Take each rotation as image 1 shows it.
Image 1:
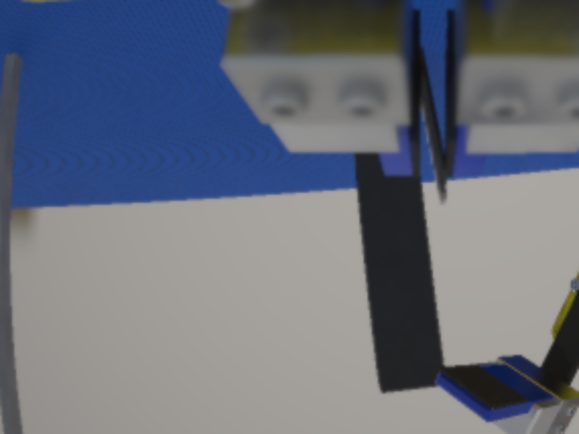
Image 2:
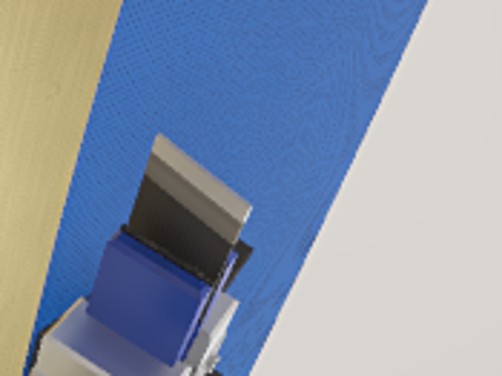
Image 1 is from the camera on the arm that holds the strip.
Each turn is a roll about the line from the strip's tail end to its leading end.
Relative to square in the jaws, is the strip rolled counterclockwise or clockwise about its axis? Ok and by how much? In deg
11° counterclockwise
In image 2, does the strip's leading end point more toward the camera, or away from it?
Toward
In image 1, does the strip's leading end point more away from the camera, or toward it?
Away
